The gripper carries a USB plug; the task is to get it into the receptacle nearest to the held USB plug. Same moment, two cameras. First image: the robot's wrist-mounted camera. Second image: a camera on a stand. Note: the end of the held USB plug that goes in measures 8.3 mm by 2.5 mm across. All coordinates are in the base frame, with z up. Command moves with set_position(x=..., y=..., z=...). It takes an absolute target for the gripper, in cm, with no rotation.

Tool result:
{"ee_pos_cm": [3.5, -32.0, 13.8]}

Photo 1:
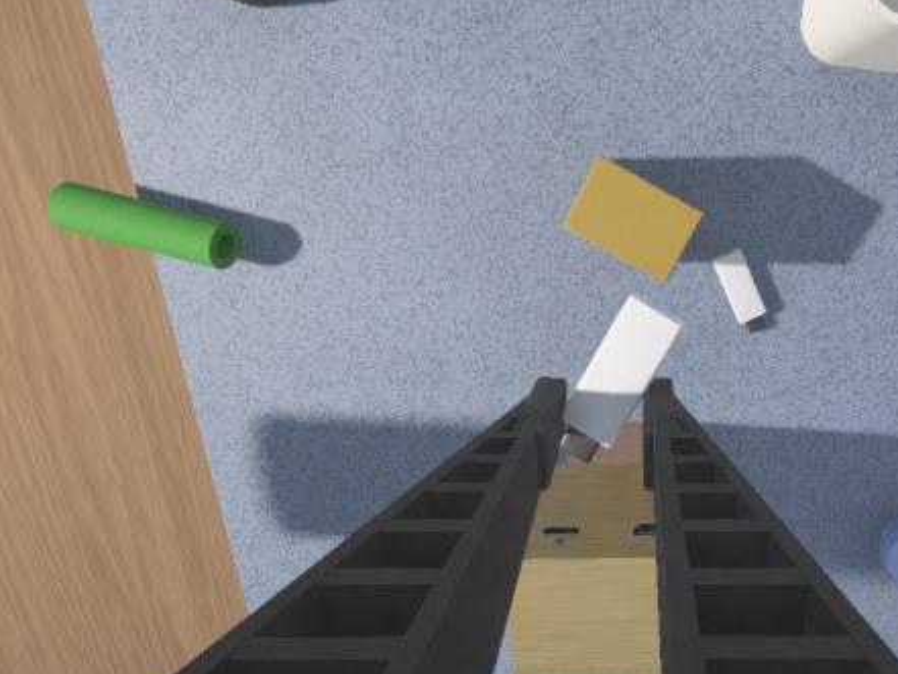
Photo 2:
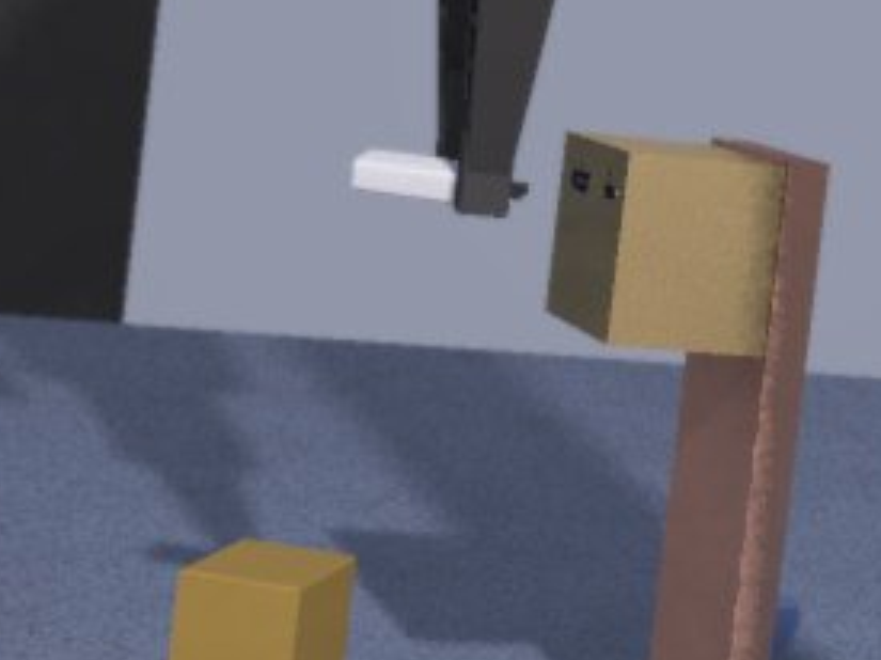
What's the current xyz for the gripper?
[3.5, -32.0, 13.8]
